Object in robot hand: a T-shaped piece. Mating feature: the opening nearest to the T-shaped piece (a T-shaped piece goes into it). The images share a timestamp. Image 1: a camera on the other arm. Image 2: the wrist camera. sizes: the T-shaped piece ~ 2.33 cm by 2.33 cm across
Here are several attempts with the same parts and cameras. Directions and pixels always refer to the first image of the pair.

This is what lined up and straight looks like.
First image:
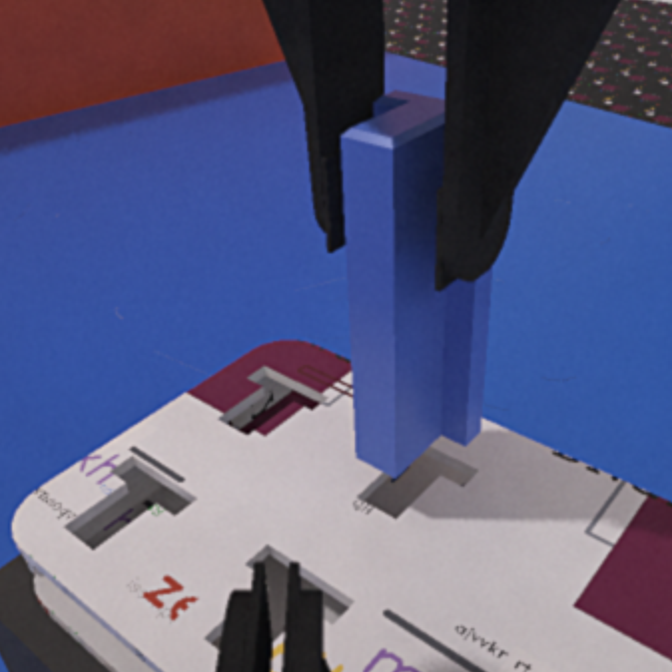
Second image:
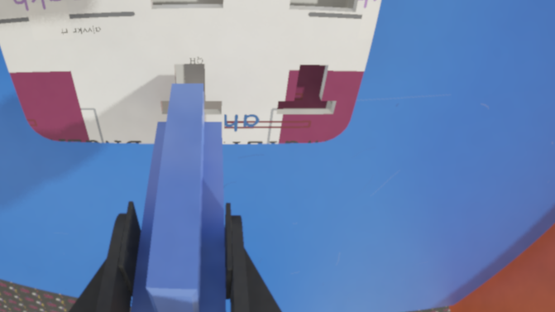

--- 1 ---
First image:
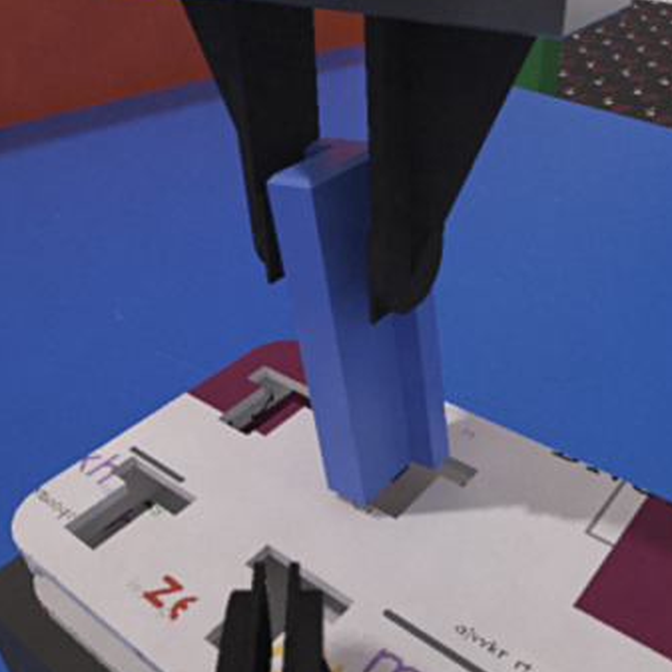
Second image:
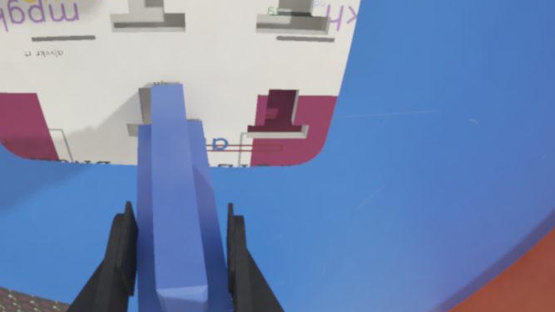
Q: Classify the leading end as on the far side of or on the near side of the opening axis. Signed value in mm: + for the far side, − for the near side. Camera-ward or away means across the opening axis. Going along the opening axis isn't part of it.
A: 0.0
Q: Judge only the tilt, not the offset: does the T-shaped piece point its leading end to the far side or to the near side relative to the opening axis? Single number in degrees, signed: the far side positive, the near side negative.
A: -4.2
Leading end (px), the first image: (379, 471)
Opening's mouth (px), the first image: (407, 477)
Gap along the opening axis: 1.9 mm
